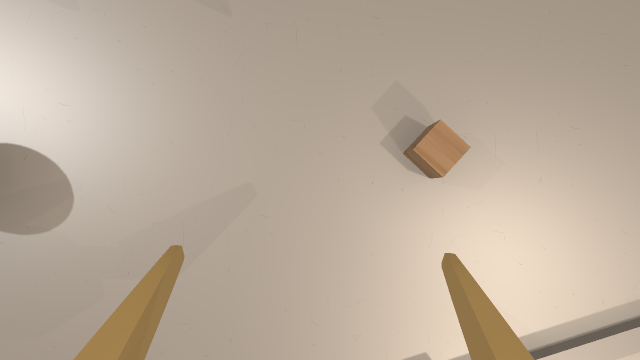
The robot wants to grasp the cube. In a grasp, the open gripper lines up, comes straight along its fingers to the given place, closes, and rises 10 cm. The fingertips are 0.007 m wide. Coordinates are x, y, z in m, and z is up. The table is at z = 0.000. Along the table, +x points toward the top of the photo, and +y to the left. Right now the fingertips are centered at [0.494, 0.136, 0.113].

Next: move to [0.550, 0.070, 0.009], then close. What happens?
It's held firmly, and lifts cleanly.
